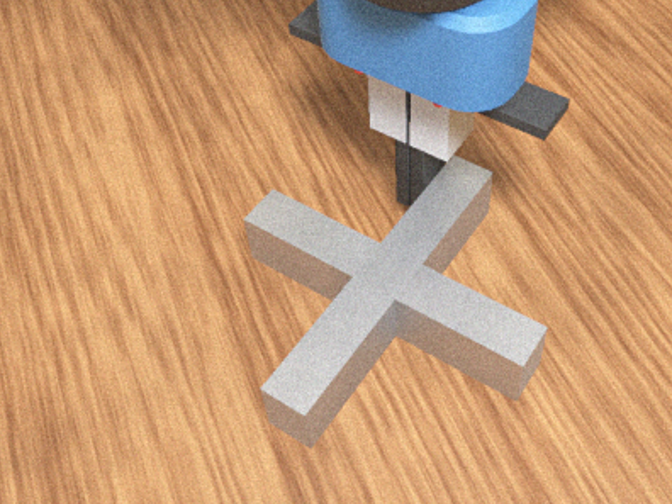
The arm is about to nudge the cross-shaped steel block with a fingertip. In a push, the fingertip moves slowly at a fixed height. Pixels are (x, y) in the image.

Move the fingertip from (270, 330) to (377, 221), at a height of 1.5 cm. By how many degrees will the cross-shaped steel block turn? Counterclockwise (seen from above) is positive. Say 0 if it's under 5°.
-34
